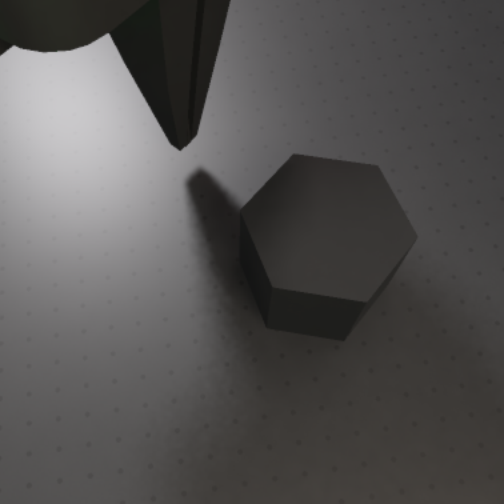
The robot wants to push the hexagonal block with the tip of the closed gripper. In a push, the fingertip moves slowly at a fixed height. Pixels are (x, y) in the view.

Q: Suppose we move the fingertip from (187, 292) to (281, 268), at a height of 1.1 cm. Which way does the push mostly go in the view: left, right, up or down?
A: right

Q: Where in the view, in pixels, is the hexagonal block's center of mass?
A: (319, 250)

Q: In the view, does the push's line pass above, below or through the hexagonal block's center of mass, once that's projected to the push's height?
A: Through it

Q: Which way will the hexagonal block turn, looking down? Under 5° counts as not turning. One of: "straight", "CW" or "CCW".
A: straight
